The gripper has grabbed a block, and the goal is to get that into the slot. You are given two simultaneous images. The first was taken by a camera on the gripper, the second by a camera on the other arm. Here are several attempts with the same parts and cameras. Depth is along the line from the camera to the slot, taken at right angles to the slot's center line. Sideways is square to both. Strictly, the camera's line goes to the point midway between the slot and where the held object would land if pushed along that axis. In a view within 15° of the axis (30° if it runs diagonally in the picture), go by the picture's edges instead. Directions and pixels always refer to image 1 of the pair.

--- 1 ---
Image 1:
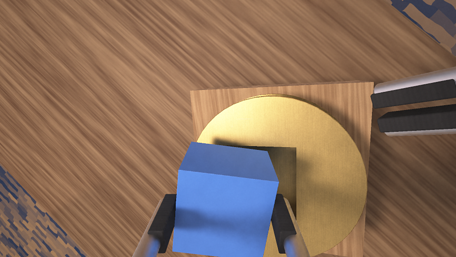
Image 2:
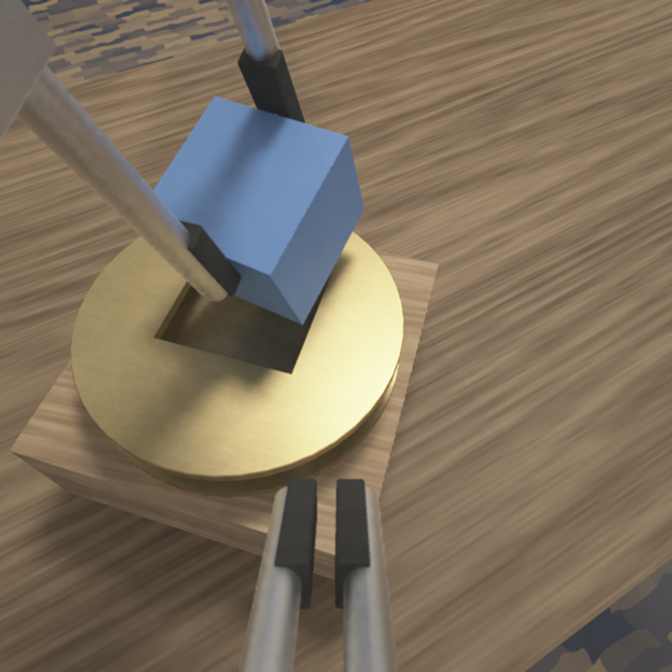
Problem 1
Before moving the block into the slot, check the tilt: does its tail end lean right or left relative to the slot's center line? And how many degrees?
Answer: Right, 17 deg
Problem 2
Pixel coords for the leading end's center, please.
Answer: (224, 180)
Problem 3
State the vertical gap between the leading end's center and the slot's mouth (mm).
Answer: 11.0 mm

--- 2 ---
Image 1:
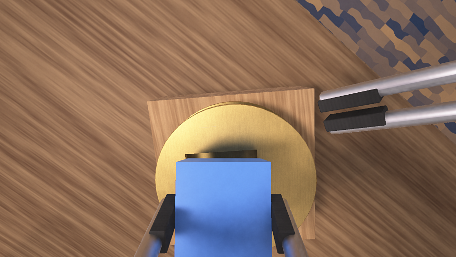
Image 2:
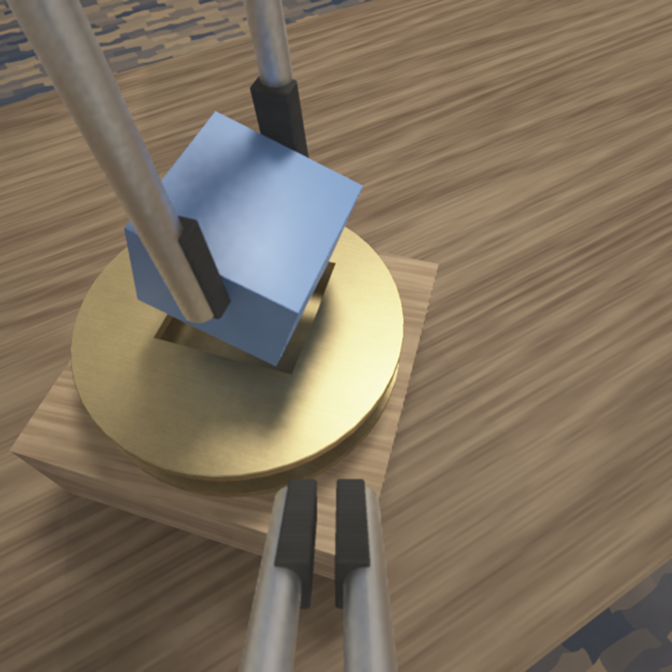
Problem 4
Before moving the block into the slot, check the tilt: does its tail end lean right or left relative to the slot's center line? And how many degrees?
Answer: Right, 1 deg
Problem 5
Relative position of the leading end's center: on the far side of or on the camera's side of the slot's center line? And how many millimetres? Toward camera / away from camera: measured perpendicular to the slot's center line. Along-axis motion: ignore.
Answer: Far side, 0.3 mm
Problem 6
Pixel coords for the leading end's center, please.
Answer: (223, 194)
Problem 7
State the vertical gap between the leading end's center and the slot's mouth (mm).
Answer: 15.1 mm

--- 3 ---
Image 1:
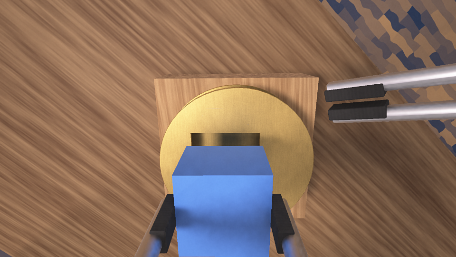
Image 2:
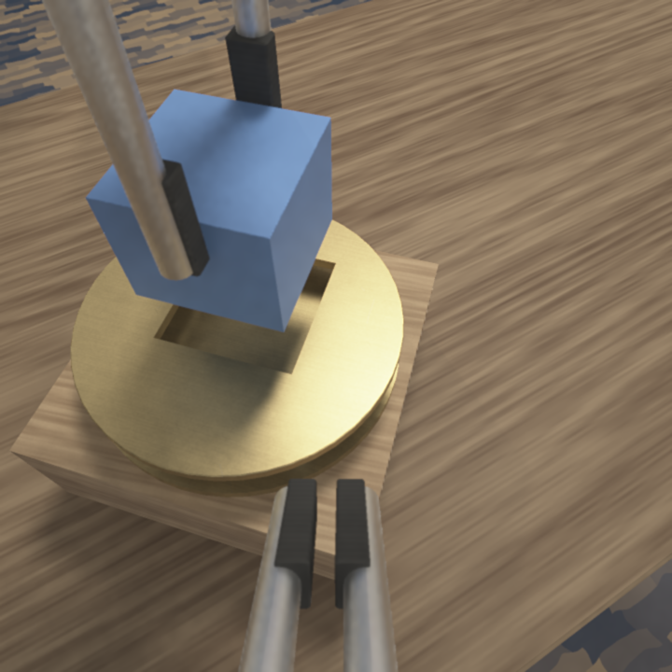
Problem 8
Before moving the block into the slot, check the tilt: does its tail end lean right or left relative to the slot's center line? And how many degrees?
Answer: 0 deg
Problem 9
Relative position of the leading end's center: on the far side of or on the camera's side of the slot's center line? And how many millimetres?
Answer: 0.0 mm
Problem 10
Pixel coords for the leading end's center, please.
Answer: (225, 180)
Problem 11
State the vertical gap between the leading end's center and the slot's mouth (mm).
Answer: 25.8 mm

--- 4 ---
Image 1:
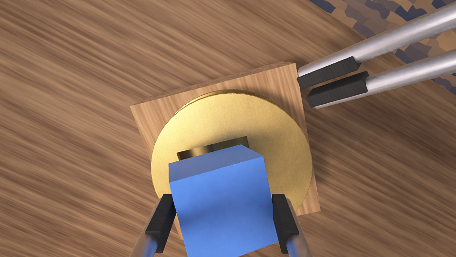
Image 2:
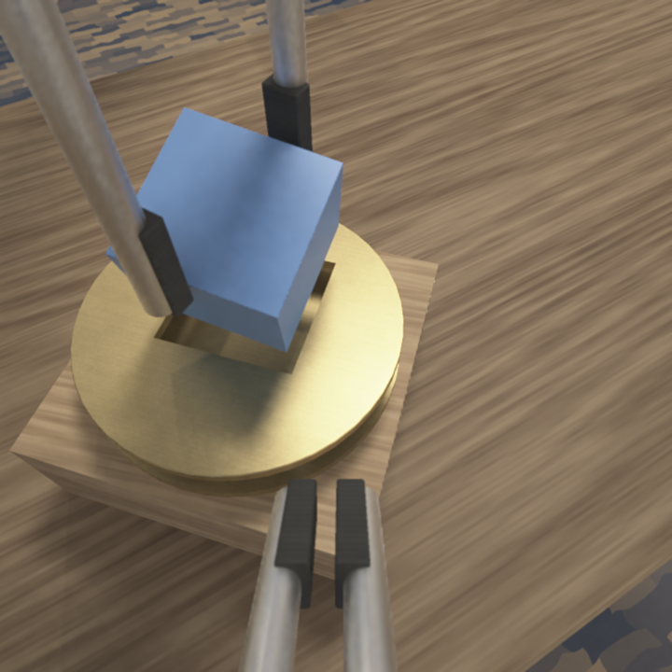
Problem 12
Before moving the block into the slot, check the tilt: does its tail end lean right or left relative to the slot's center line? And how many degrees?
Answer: Right, 14 deg
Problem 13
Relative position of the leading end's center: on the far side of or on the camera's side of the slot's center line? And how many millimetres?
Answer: Far side, 1.5 mm
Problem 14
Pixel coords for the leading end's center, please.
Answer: (213, 188)
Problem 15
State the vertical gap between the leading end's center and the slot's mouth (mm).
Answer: 16.9 mm

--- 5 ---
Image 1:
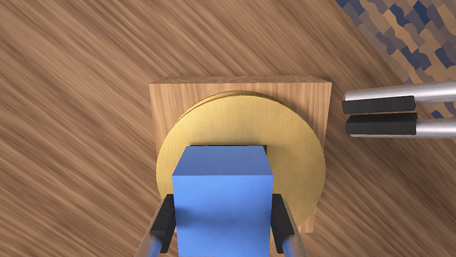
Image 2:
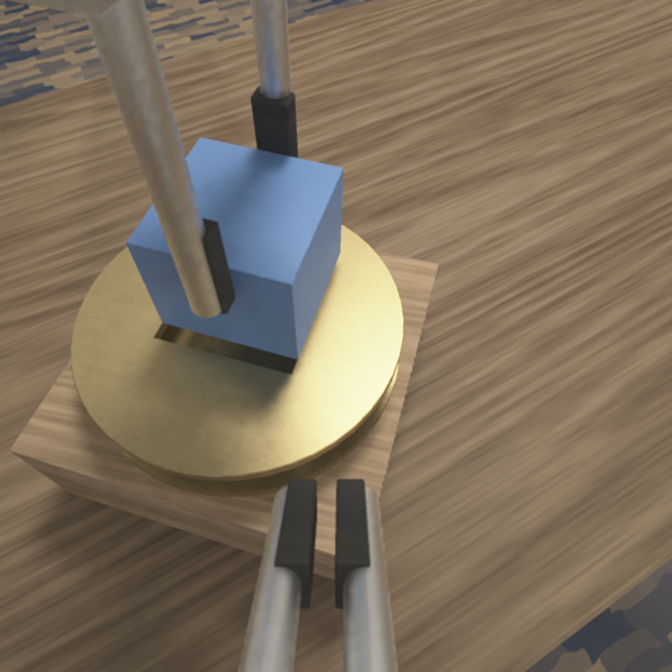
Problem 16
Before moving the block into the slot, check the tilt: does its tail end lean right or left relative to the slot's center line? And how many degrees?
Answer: 0 deg
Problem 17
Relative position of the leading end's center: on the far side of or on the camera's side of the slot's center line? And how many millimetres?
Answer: Camera's side, 2.5 mm
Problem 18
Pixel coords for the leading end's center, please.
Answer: (225, 180)
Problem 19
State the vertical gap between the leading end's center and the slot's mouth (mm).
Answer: 5.7 mm
